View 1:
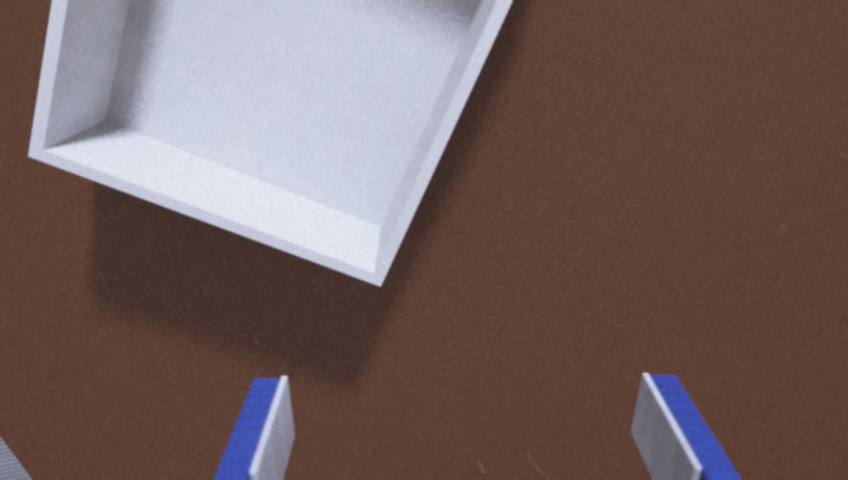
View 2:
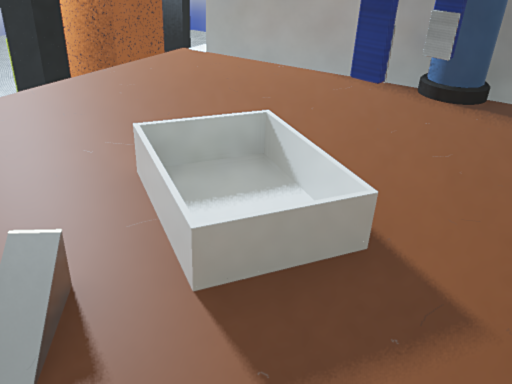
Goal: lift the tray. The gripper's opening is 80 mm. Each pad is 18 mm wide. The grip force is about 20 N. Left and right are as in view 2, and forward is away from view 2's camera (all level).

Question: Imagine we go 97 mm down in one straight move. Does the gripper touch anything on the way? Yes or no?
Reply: Yes
